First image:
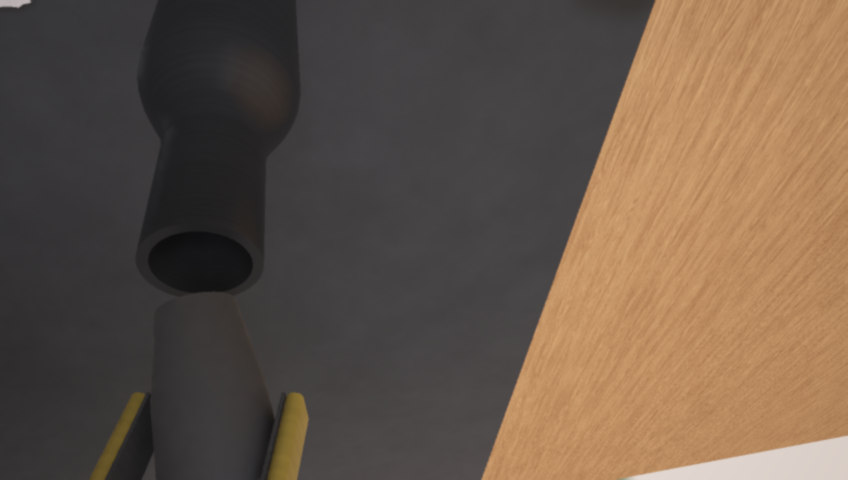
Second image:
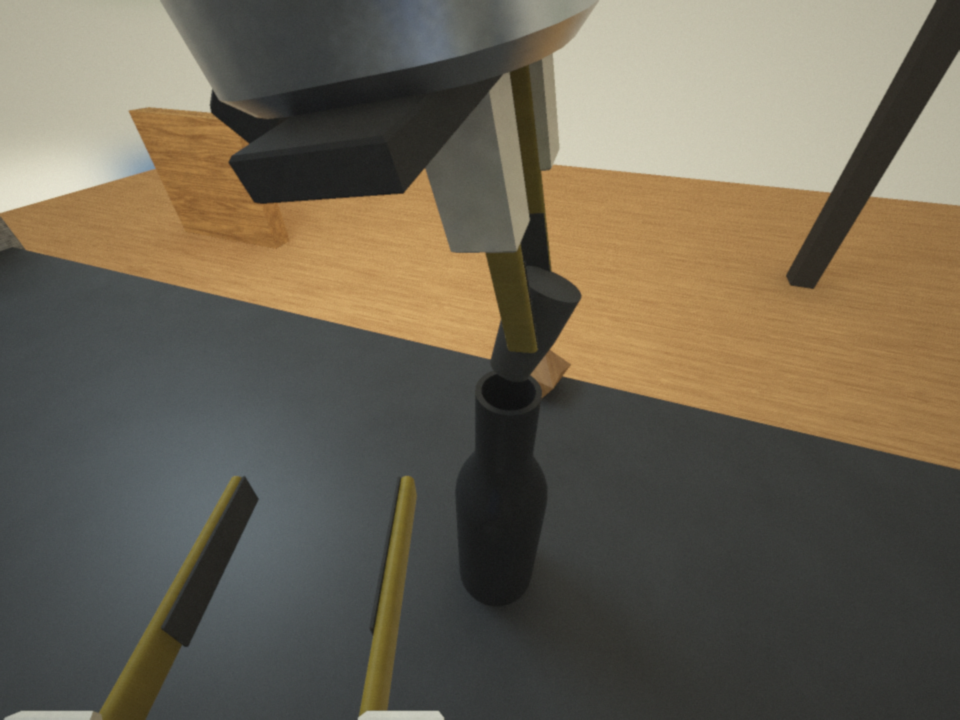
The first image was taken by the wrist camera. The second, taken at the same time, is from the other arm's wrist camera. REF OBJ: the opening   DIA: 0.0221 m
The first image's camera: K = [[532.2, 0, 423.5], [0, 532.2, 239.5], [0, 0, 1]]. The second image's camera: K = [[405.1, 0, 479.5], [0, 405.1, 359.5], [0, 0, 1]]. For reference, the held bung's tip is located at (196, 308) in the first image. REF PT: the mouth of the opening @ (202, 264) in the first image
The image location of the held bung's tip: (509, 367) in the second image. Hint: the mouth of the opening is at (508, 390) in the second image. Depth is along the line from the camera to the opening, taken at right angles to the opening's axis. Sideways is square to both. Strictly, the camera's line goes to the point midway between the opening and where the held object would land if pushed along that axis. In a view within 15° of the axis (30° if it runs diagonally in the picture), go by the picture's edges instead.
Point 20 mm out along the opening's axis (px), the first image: (193, 340)
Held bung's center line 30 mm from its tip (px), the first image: (219, 452)
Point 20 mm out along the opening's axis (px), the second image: (511, 352)
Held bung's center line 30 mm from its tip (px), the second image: (541, 302)
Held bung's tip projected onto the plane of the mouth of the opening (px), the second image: (508, 390)
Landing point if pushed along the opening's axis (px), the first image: (201, 264)
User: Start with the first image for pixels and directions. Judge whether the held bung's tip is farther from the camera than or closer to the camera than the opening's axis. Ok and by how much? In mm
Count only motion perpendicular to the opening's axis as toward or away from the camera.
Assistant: 0 mm
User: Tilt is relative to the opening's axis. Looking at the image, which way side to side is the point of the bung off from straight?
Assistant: Left
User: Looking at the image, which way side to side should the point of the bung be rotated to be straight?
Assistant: Right
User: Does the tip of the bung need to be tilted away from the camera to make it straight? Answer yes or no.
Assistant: yes
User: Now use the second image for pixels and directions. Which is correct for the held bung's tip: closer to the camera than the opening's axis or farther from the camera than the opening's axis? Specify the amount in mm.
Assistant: 0 mm
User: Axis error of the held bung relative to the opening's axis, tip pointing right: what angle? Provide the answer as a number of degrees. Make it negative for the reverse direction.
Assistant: -18
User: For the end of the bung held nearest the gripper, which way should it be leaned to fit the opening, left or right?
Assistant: left
